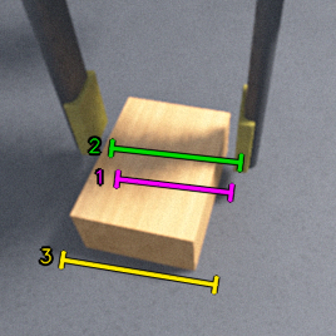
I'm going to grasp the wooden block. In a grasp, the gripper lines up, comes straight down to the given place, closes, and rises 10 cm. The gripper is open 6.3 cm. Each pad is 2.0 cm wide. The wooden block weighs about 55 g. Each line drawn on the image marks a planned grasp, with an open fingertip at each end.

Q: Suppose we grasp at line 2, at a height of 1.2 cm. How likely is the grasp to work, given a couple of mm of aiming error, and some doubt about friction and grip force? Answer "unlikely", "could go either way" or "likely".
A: likely
